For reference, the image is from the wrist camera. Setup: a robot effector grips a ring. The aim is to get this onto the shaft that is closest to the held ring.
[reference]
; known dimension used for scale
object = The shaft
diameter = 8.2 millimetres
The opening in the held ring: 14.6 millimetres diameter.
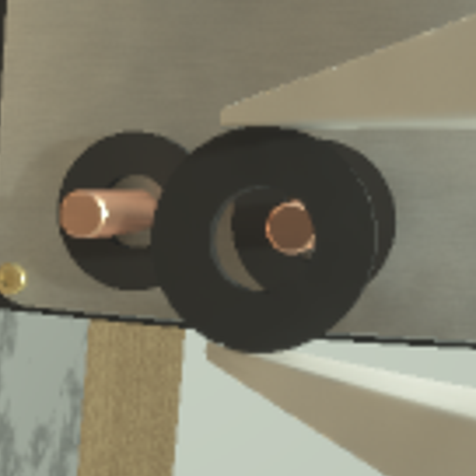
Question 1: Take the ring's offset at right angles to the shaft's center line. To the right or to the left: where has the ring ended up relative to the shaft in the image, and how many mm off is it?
To the left, 0.9 mm
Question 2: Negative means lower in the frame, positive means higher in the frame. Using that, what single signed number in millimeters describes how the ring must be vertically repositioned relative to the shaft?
+0.9 mm
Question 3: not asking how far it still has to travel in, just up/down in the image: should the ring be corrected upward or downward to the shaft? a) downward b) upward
b
